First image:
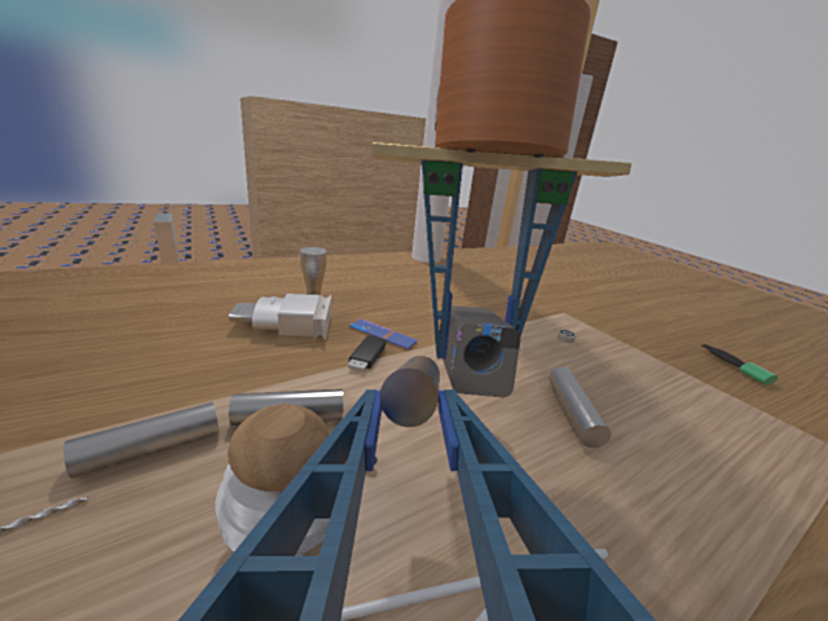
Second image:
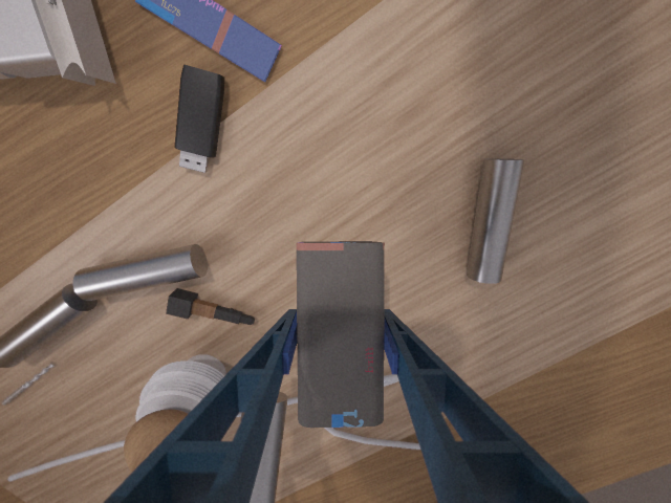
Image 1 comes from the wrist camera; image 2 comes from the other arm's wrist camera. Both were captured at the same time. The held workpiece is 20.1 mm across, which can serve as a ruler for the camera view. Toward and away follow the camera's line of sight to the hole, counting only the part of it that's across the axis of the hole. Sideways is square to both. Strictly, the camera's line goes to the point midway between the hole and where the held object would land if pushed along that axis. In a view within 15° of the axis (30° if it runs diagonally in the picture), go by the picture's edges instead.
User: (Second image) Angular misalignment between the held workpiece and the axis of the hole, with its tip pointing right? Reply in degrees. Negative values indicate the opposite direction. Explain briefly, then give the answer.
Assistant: Tip at [266, 395]
30 mm back along its center line: [256, 466]
If it were straight, that would be at [267, 458]
The difference has a component of 9.0 px left
At about 2.23 px/mm, that's 9.0 / 2.23 = 4.0 mm
Its rear end leans asin(4.0 / 30) = 8° that way, so its tip points right
Answer: 8

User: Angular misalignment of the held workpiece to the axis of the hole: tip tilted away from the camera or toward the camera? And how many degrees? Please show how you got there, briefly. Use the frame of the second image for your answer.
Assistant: Tip at [266, 395]
30 mm back along its center line: [256, 466]
If it were straight, that would be at [267, 458]
The difference has a component of 9.0 px toward the camera
At about 1.59 px/mm, that's 9.0 / 1.59 = 5.7 mm
Its rear end leans asin(5.7 / 30) = 11° that way, so its tip points away from the camera
Answer: Away, 11°

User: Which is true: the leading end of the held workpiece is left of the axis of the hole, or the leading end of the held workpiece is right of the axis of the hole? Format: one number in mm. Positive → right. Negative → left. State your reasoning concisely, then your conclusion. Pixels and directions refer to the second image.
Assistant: Tip at [266, 395], hole at [336, 404]
Gap along the axis ≈ 2.5 mm
Pushed straight in, it lands at [266, 390]
Its miss has a component of 70.1 px left
Scale that way ≈ 2.27 px/mm
Offset = 70.1 / 2.27 = 30.9 mm
Answer: -30.9

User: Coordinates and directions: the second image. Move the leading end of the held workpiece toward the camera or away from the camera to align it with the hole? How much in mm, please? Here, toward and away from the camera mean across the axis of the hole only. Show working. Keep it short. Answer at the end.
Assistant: The second image: tip at [266, 395], hole at [336, 404]
The first image: tip at [420, 374], hole at [484, 354]
Let g be the gap along the axis, d the offset away from the second image's camera, and s the offset to the right in the second image
s ≈ -30.9 mm
In the second image it looks -3.7 mm out along the axis: 0.87 g - 0.48 d - 0.06 s = -3.7
In the first image it looks -10.4 mm out along the axis: 0.33 g + 0.64 d + 0.69 s = -10.4
Solving: g = 2.4 mm, d = 15.8 mm
Answer: Toward, 15.8 mm
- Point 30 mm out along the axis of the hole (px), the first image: [497, 372]
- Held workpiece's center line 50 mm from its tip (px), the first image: [413, 388]
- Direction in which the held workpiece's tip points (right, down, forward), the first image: [0.08, 0.06, 1.00]
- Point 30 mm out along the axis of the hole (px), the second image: [336, 472]
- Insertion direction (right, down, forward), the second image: [0.00, -1.00, -0.05]
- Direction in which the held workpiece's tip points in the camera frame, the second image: [0.11, -0.98, 0.15]
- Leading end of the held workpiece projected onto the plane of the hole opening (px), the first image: [420, 373]
